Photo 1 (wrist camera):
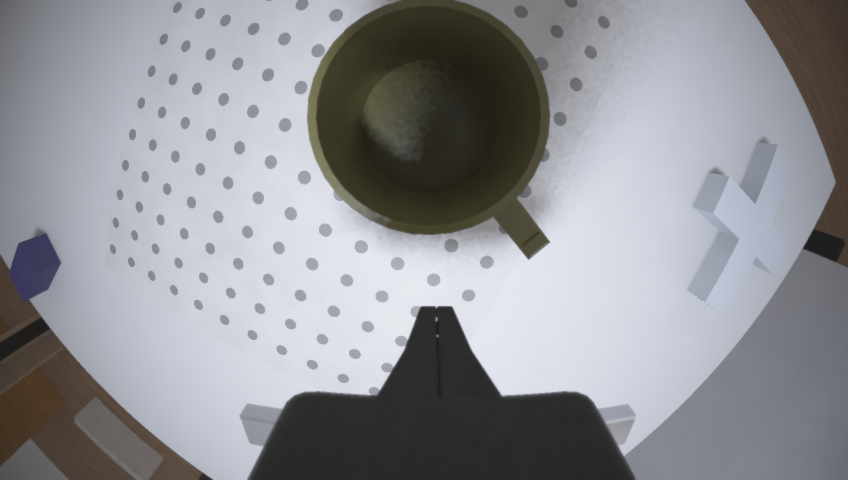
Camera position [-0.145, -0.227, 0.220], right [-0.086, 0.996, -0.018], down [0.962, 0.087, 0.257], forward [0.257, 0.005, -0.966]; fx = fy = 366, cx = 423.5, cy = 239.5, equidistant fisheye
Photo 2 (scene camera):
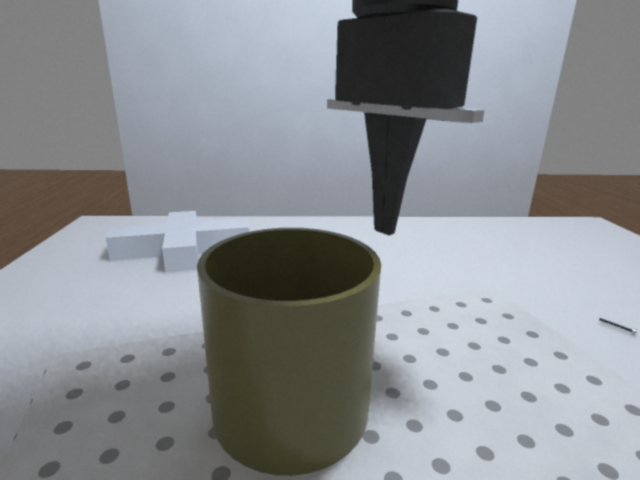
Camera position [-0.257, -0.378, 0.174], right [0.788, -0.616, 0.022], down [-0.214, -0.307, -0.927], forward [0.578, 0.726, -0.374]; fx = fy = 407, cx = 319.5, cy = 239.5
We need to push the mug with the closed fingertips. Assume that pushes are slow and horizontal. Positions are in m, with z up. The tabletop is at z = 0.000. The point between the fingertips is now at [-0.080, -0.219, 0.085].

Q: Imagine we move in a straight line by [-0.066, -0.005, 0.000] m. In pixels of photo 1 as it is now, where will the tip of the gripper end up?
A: [440, 143]

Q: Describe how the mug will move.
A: It slides along with almost no turn.

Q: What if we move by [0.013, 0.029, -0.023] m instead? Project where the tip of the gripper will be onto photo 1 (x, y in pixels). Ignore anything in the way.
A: [492, 317]

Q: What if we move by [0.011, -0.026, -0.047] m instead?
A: [385, 287]
